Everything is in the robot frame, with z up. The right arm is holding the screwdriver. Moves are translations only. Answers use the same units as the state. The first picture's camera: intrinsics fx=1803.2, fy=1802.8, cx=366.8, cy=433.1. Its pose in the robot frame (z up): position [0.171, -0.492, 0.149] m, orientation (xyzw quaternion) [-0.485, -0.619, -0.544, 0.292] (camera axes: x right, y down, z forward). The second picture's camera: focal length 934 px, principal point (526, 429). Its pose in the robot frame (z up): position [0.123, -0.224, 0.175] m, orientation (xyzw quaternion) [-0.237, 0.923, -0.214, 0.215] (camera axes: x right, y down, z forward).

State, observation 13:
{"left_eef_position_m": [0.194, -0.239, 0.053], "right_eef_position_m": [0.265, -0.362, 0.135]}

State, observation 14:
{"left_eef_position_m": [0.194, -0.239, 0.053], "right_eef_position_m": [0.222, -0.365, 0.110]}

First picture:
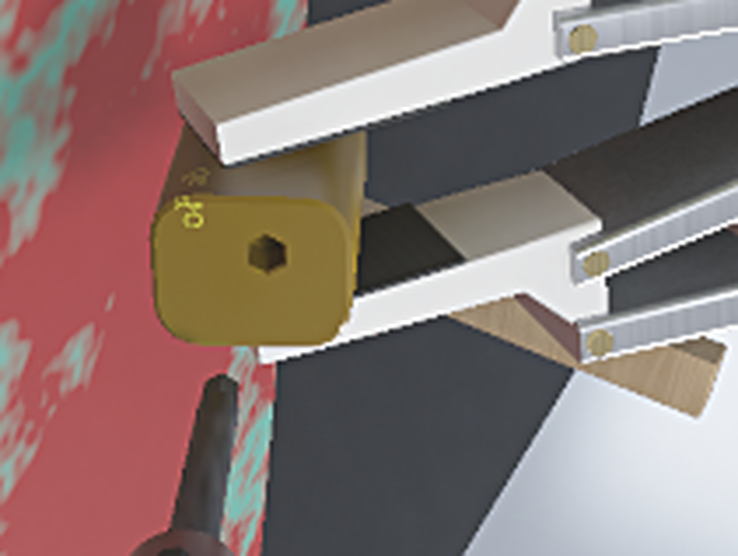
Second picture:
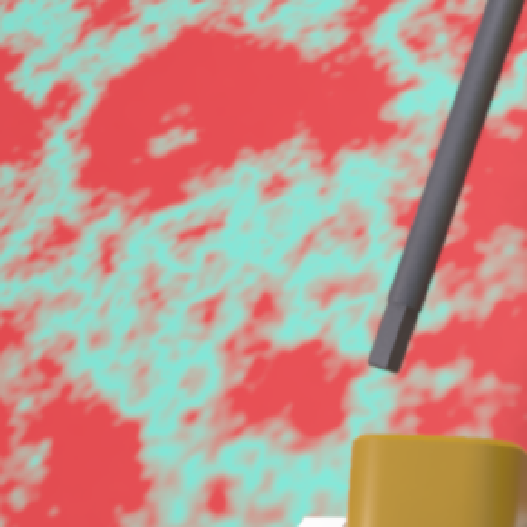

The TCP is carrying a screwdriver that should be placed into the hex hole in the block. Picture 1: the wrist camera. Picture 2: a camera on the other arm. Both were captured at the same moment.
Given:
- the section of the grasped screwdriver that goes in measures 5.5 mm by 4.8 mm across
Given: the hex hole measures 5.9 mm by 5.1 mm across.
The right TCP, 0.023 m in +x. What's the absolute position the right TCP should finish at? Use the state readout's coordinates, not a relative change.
[0.245, -0.365, 0.110]

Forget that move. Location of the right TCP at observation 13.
[0.265, -0.362, 0.135]
